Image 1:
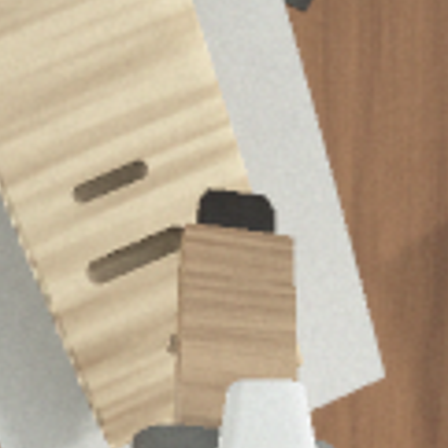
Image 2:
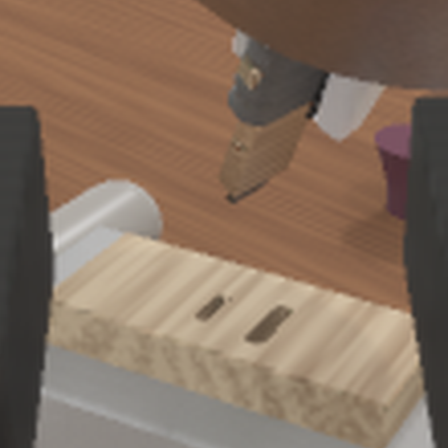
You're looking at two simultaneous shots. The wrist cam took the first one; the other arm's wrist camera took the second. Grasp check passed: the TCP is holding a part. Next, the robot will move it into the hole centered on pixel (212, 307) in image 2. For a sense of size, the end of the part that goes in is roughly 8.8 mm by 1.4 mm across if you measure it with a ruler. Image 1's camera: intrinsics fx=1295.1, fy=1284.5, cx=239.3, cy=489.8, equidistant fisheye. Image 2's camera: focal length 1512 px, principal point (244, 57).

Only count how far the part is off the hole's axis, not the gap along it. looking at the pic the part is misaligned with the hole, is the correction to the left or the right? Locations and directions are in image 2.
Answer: to the left
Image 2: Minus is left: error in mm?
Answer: 4 mm
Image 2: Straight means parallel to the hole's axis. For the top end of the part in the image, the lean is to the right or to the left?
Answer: right
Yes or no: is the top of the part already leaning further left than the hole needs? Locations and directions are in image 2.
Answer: no
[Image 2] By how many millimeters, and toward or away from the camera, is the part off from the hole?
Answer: 9 mm away from the camera.
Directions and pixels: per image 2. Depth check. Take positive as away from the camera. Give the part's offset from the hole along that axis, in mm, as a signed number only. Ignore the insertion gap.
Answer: +9
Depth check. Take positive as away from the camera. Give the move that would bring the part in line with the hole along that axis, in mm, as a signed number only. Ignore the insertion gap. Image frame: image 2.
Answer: -9
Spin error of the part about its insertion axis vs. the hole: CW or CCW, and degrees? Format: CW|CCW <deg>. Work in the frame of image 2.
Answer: CW 23
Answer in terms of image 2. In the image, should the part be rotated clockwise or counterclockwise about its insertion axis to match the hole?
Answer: counterclockwise
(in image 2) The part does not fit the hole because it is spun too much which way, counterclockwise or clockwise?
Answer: clockwise
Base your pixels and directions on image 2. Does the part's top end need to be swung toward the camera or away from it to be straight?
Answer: The top end needs to be swung away from the camera.
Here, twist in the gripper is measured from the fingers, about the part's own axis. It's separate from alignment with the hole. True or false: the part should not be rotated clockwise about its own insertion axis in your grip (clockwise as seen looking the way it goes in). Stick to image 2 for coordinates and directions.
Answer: True
